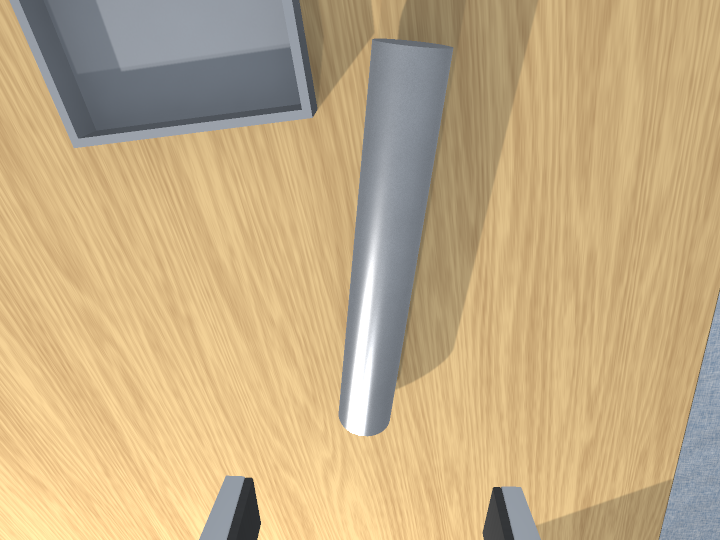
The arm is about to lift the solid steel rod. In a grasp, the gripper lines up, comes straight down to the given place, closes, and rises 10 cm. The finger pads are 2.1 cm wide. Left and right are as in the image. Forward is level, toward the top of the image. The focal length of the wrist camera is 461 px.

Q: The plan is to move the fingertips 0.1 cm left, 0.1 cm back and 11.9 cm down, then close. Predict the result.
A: It slips out as the fingers close.
